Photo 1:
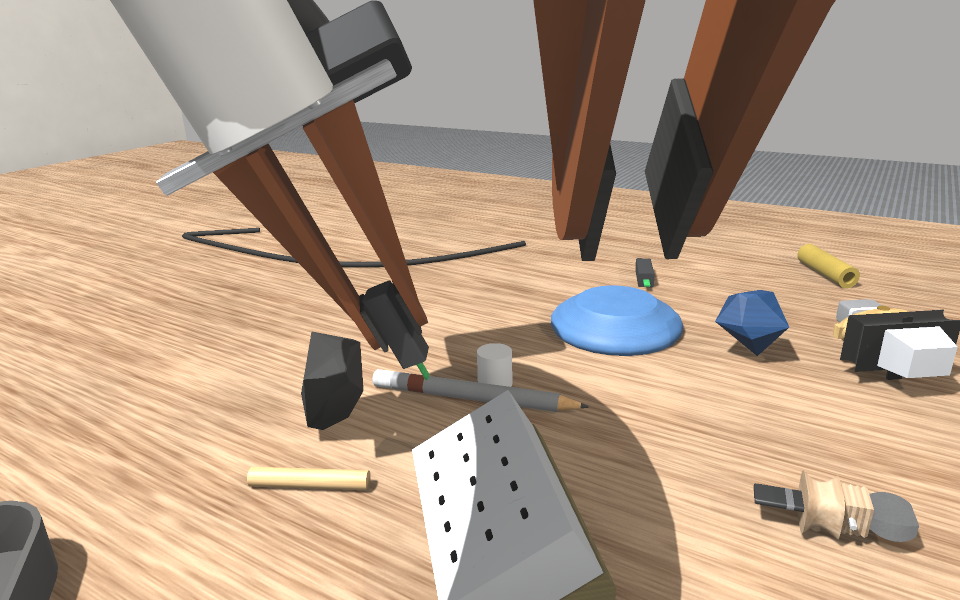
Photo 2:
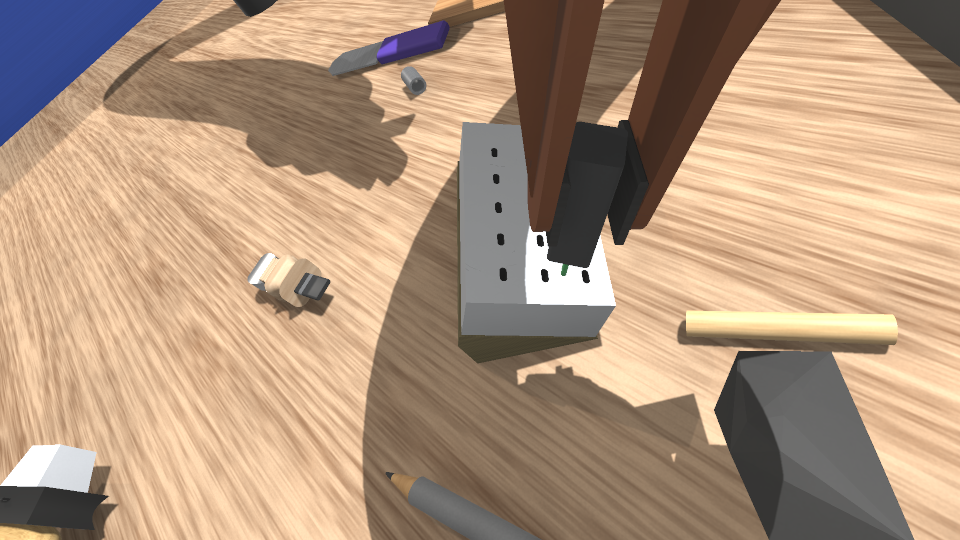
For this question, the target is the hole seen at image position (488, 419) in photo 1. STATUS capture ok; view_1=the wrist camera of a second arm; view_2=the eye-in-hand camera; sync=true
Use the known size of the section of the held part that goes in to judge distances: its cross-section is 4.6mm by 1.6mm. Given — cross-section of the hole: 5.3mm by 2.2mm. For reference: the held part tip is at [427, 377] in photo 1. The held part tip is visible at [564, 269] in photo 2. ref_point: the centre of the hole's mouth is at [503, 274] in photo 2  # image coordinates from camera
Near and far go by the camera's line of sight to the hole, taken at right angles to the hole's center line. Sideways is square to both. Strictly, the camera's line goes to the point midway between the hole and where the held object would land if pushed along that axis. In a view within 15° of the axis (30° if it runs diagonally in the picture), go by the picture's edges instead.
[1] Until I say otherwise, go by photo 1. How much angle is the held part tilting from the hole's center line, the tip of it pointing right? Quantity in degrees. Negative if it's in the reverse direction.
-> -5
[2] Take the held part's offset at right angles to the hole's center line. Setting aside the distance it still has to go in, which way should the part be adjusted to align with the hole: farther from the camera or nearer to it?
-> Nearer
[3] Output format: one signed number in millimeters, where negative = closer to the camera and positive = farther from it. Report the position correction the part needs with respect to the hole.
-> -16.7
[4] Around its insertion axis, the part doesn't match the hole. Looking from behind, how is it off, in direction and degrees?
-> Clockwise by 16°
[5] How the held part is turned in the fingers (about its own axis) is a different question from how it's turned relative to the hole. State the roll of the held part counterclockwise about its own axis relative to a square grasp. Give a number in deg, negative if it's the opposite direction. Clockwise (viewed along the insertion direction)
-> -16
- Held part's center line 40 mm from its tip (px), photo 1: [383, 302]
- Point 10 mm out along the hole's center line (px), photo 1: [476, 402]
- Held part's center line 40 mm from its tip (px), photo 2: [592, 164]
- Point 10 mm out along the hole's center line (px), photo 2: [507, 257]
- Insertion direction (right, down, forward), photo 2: [-0.10, 0.56, 0.82]
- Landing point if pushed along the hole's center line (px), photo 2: [545, 312]
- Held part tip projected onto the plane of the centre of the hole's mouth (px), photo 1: [457, 416]
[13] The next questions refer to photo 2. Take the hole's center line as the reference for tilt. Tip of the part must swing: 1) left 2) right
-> 1
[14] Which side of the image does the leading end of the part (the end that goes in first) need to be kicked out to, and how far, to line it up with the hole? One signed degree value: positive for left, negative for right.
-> 5°
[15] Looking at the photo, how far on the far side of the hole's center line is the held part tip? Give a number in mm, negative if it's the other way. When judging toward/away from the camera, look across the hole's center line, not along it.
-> -9.3
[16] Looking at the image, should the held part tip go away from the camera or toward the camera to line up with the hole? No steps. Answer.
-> Away
